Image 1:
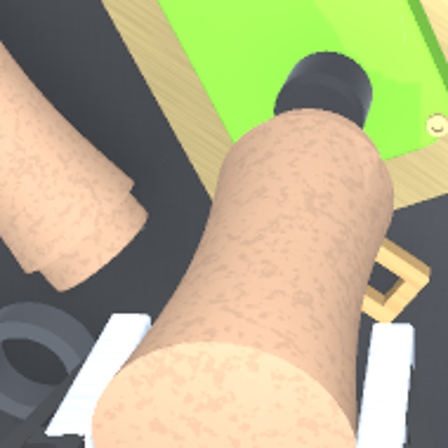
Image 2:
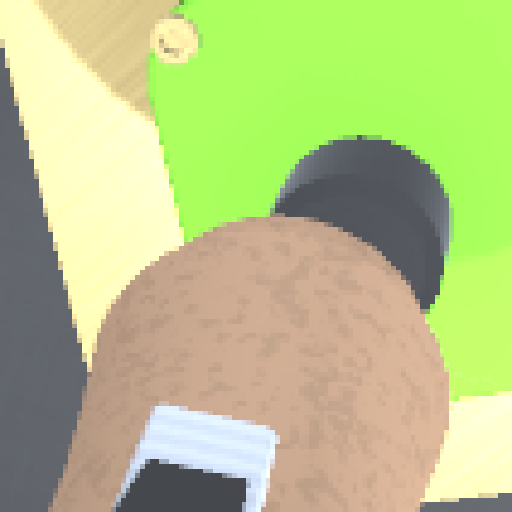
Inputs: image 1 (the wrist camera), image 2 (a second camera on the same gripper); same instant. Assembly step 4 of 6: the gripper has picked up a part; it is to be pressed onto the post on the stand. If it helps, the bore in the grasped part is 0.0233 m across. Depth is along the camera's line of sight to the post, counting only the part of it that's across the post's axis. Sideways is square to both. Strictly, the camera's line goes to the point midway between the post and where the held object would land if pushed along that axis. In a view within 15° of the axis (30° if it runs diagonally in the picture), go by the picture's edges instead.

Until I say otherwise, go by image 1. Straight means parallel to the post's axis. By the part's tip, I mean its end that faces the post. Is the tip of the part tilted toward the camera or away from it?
away
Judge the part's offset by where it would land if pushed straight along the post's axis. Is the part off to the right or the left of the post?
It's off to the right.
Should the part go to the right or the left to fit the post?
It should go to the left.
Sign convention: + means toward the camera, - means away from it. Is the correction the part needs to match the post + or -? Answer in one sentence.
The correction is +.
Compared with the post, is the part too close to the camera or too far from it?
Too far
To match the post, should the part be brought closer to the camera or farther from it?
Closer
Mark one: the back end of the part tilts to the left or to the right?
right
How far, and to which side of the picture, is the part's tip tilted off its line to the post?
2° to the left
